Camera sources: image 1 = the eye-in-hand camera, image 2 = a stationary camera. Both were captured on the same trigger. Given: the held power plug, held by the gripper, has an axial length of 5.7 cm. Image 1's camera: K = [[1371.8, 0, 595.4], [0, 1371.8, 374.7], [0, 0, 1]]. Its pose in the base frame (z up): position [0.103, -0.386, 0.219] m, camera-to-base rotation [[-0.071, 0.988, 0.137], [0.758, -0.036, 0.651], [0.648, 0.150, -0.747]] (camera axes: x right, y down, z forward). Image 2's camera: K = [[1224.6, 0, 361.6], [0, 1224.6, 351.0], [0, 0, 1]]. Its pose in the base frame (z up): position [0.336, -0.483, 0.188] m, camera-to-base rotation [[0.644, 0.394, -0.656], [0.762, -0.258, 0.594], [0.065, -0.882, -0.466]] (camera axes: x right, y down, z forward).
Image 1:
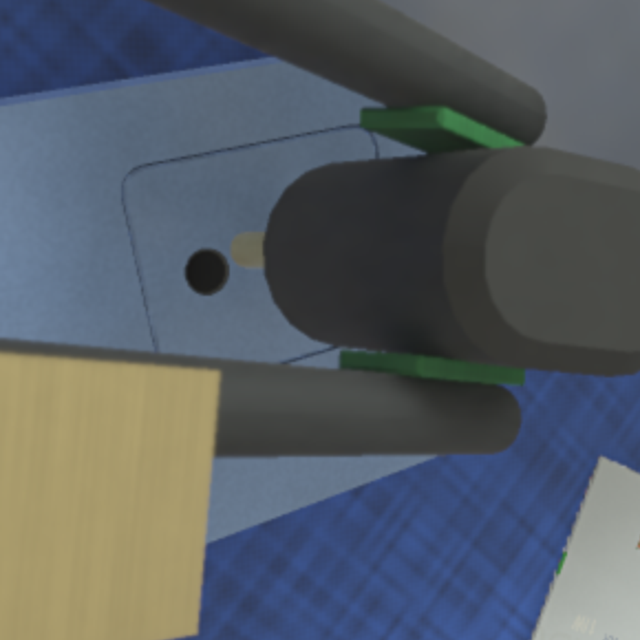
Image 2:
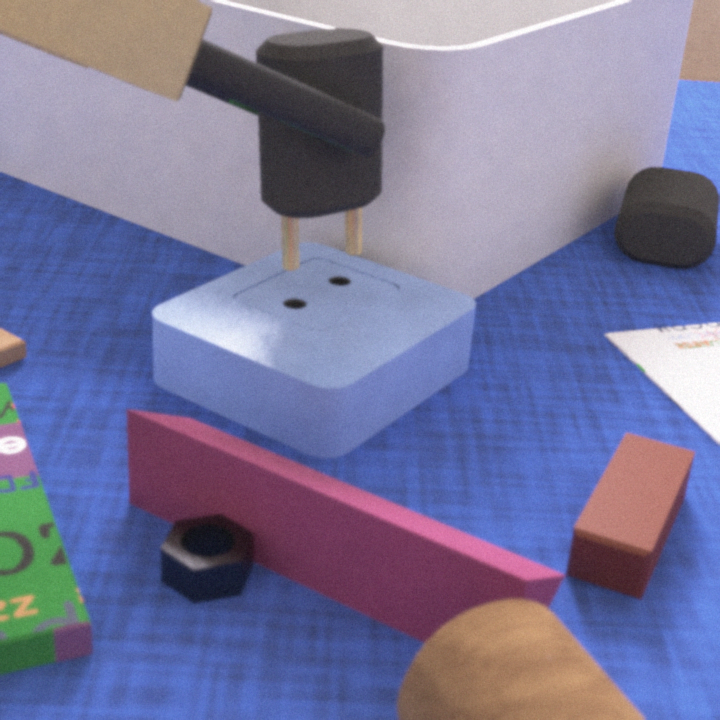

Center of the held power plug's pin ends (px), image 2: x=322, y=261
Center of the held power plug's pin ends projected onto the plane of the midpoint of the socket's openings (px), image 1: x=282, y=254
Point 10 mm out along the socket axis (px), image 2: x=319, y=256
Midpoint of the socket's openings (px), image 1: x=273, y=255
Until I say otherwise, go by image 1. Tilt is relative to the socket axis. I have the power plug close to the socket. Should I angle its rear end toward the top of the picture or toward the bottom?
Bottom
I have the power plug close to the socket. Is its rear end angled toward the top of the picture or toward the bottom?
Top
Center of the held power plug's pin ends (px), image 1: x=313, y=259
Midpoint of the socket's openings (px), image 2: x=317, y=292
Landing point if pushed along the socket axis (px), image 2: x=321, y=290
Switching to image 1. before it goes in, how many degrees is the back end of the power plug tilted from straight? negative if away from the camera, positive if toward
+2°
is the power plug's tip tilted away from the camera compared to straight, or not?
yes
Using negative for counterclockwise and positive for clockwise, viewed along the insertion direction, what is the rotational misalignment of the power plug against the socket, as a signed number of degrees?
+20°
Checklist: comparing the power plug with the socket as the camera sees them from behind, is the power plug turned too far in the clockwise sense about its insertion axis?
Yes
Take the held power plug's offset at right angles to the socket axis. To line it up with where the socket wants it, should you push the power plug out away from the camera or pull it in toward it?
Pull in
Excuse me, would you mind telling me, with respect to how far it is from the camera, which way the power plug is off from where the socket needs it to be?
Too far from the camera
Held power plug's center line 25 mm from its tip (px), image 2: x=321, y=166
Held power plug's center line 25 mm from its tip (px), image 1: x=419, y=261
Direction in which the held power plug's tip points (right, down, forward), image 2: [0.00, 0.91, 0.42]
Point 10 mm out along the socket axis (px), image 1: x=311, y=261
